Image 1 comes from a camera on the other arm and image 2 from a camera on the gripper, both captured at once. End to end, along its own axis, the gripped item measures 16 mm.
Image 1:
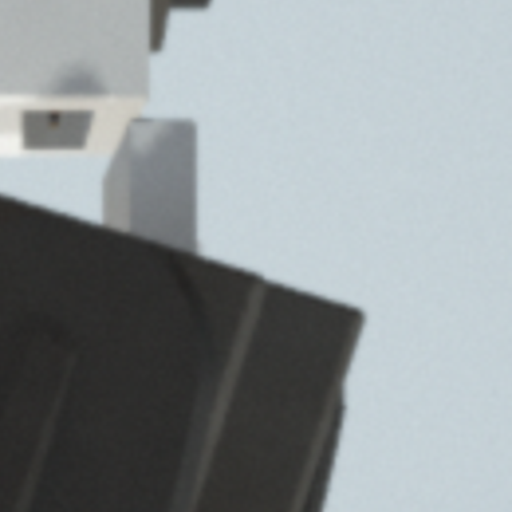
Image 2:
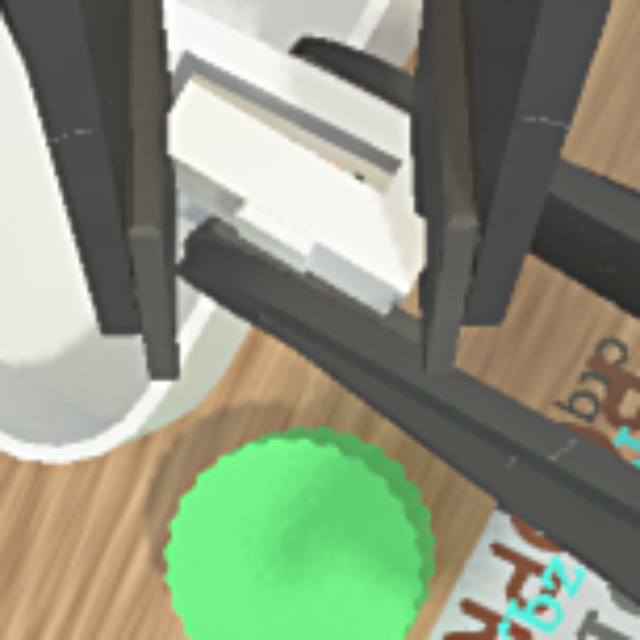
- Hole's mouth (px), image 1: (55, 131)
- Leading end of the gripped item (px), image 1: (145, 148)
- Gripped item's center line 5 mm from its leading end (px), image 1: (146, 217)
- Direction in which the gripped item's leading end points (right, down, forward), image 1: [0.00, -0.99, 0.11]
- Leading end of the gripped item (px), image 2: (294, 229)
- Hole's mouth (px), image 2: (278, 133)
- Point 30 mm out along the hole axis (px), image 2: (250, 6)
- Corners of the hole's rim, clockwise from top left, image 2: (184, 48), (403, 160), (373, 218), (155, 106)
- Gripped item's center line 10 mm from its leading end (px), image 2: (296, 204)
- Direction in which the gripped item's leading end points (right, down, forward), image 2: [0.01, -0.06, 1.00]
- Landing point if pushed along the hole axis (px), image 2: (296, 234)
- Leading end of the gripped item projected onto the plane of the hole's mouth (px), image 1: (145, 121)

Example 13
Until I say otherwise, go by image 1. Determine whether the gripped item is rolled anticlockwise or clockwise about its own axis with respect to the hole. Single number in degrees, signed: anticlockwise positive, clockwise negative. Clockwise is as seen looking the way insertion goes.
-3

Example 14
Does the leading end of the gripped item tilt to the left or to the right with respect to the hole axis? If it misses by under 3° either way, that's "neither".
neither

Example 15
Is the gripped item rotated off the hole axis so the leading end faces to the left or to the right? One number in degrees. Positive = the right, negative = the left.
0

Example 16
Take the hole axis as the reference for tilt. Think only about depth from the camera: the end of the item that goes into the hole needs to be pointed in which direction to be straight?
Toward the camera

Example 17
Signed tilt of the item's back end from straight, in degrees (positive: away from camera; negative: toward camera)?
-4°

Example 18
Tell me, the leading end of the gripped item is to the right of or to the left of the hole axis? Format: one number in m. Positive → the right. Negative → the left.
+0.0066

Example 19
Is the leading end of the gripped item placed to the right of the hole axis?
Yes

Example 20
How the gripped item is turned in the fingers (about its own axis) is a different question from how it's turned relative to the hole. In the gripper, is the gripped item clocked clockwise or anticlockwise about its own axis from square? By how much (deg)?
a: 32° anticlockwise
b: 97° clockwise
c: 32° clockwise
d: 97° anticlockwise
c

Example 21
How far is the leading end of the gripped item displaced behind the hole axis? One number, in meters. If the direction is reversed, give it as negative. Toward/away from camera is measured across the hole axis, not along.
-0.0046

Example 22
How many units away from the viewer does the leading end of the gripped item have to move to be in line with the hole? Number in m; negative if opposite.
+0.0046

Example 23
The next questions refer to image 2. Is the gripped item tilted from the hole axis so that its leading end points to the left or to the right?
Left

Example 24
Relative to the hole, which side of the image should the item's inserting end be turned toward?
Right
